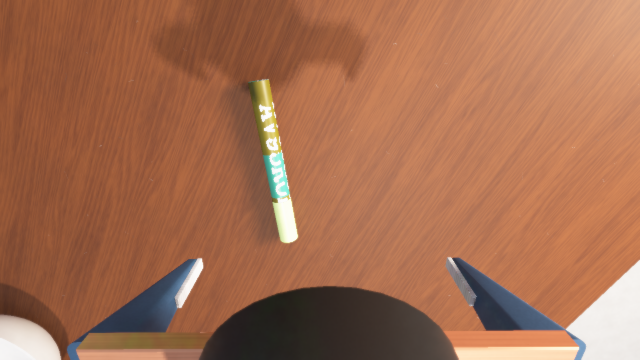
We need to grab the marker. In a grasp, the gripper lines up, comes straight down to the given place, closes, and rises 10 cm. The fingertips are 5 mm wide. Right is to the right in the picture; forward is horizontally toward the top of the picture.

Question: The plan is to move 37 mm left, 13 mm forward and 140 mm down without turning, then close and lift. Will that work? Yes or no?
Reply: Yes
